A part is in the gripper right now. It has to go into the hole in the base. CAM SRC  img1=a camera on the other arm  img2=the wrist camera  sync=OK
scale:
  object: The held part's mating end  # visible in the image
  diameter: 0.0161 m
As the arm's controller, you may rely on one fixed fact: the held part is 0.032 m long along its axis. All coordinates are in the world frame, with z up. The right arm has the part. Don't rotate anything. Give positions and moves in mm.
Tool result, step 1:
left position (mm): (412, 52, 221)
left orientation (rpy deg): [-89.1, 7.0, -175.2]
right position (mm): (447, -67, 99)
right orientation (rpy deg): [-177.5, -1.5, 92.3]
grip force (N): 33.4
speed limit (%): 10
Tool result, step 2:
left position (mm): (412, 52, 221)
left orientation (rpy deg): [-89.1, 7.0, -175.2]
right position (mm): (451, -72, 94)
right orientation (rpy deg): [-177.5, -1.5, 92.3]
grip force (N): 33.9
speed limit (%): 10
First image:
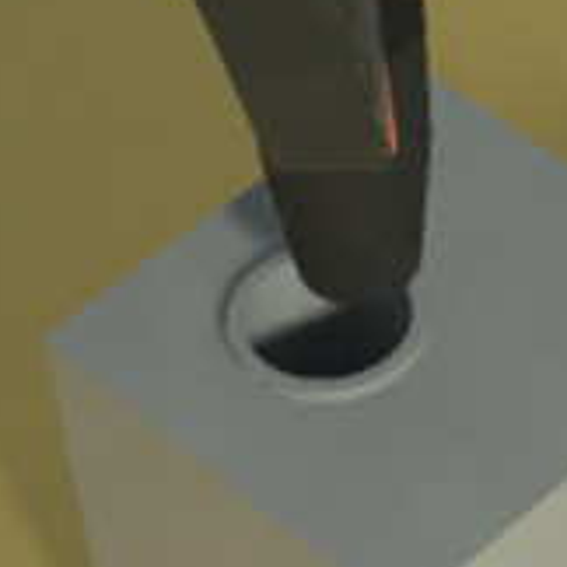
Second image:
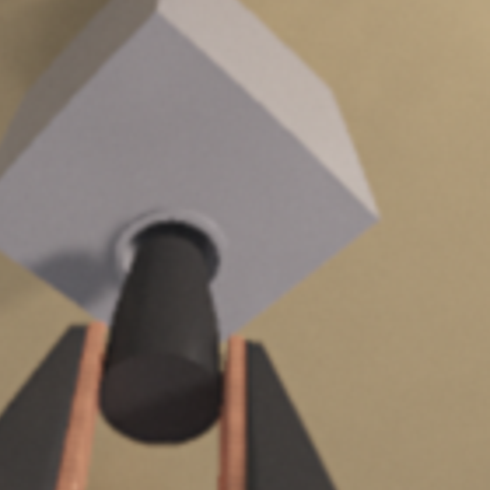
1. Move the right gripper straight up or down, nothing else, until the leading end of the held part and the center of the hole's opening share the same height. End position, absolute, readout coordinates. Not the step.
(451, -72, 86)

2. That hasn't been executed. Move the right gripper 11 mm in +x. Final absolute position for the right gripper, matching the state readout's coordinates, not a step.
(462, -72, 94)

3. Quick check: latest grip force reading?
33.9 N
